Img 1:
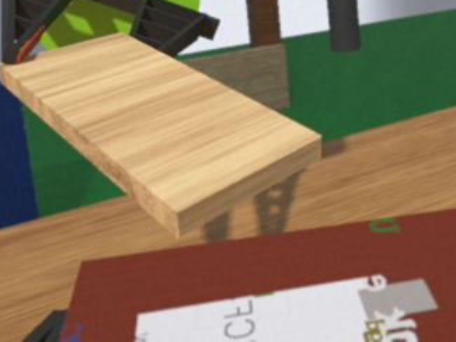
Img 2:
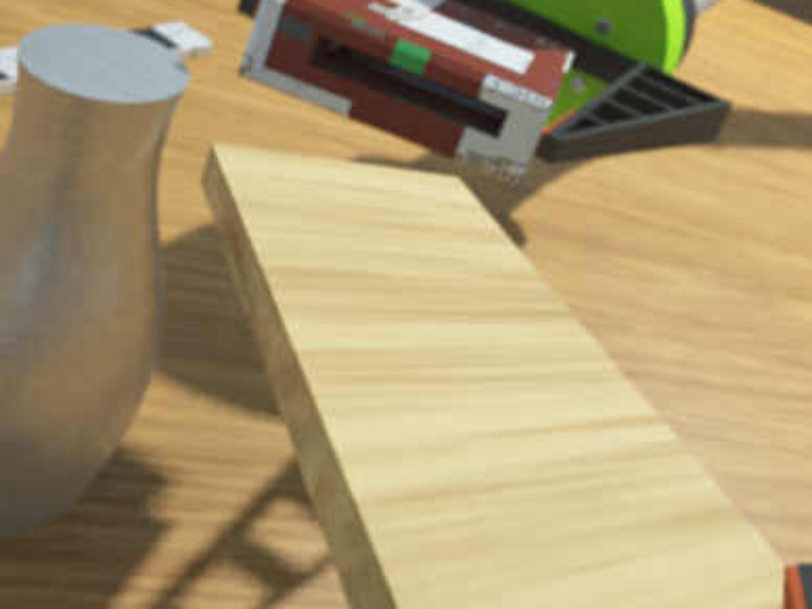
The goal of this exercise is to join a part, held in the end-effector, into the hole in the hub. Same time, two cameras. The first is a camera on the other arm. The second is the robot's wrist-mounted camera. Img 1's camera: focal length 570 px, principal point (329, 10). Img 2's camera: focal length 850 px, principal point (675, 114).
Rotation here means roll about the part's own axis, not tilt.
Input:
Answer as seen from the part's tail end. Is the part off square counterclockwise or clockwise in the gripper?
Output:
Clockwise
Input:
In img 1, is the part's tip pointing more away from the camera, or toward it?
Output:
Toward
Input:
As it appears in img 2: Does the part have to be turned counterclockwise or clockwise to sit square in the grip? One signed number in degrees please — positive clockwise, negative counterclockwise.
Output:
-28
